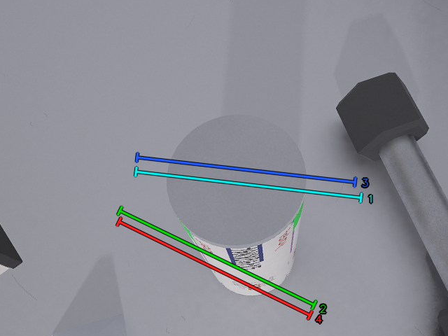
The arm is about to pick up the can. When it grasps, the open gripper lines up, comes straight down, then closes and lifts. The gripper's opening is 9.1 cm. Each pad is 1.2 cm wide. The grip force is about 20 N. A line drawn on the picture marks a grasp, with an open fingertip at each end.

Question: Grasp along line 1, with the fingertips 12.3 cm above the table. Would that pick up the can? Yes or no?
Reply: Yes
